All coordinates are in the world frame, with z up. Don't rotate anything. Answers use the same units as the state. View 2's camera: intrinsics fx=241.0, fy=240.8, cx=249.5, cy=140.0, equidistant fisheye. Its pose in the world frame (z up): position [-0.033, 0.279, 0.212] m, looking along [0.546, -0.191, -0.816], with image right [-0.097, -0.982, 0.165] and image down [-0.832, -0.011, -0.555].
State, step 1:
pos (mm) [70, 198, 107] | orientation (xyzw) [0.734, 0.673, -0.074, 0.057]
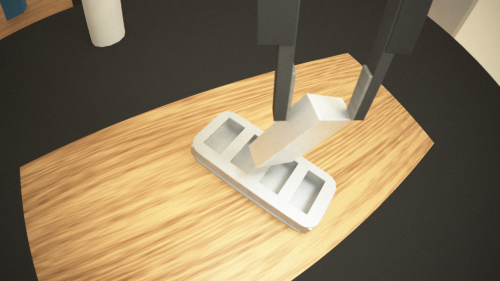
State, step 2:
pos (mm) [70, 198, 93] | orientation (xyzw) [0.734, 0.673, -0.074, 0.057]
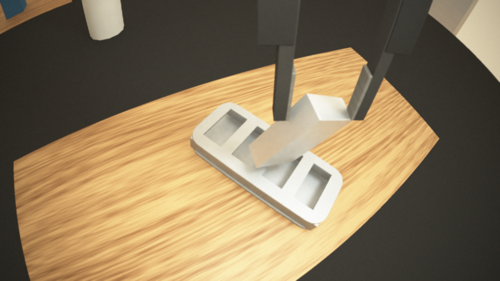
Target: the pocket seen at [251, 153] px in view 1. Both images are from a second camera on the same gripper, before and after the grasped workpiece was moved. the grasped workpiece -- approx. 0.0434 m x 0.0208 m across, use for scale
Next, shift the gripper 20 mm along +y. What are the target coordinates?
[70, 218, 93]

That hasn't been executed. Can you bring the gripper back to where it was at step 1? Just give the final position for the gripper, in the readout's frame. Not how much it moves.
[70, 198, 107]
